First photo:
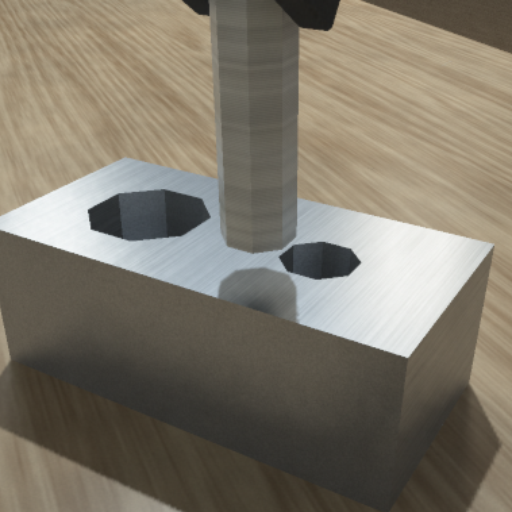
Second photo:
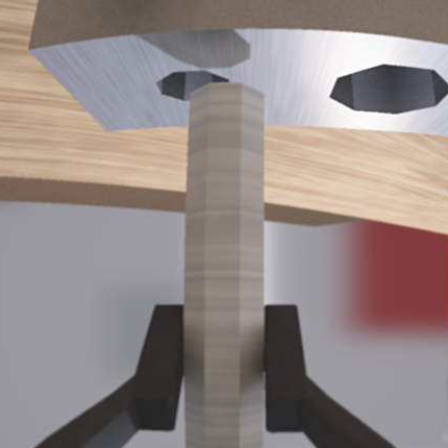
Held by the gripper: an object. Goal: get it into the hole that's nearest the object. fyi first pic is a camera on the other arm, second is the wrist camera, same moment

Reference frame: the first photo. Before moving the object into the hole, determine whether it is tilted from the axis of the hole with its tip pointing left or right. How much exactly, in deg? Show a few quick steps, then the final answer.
Tip at (258, 234)
50 mm back along its center line: (254, 48)
If it were straight, that would be at (259, 46)
The difference has a component of 4.0 px left
At about 4.17 px/mm, that's 4.0 / 4.17 = 1.0 mm
Its tail end leans asin(1.0 / 50) = 1° that way, so its tip points right
Answer: right, 1 degree

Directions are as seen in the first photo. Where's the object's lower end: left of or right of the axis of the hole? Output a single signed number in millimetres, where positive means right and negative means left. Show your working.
Tip at (258, 234), hole at (319, 259)
Gap along the axis ≈ 11.6 mm
Pushed straight in, it lands at (258, 272)
Its miss has a component of 61.2 px left
Scale that way ≈ 3.49 px/mm
Offset = 61.2 / 3.49 = 17.5 mm
Answer: -17.5

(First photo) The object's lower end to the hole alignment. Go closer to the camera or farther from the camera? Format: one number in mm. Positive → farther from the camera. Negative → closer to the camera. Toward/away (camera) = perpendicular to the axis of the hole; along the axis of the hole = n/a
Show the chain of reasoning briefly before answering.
The first photo: tip at (258, 234), hole at (319, 259)
The second photo: tip at (227, 99), hole at (194, 86)
Let g be the gap along the axis, d the offset away from the first photo's camera, and s the offset to the right in the first photo
s ≈ -17.5 mm
In the first photo it looks 6.1 mm out along the axis: 0.89 g + 0.46 d + 0.02 s = 6.1
In the second photo it looks 9.2 mm across the axis (right is positive): 0.59 d - 0.81 s = 9.2
Solving: g = 11.6 mm, d = -8.4 mm
Answer: 8.4

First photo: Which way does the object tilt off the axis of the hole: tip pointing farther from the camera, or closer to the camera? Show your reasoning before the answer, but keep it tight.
If it were straight, the object would be seen about 64° from end-on
It's seen about 62° from end-on
Its tail end leans 64 - 62 = 2° closer to the camera, so its tip points farther from the camera
Answer: farther
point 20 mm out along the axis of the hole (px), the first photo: (323, 195)
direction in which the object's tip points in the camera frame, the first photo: [0.02, 0.82, 0.57]
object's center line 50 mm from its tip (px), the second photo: (224, 282)
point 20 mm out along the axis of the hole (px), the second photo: (192, 145)
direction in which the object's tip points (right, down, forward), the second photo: [0.00, -1.00, 0.02]
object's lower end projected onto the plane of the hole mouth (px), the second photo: (228, 62)
